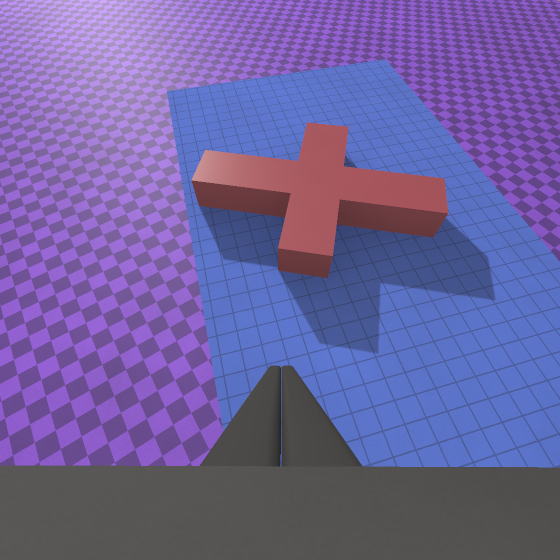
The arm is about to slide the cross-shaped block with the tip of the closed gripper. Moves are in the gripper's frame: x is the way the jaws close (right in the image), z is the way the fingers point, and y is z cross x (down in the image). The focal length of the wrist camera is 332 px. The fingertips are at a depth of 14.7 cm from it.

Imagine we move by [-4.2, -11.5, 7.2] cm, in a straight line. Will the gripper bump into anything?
No.

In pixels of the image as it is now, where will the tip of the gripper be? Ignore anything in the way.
[211, 141]
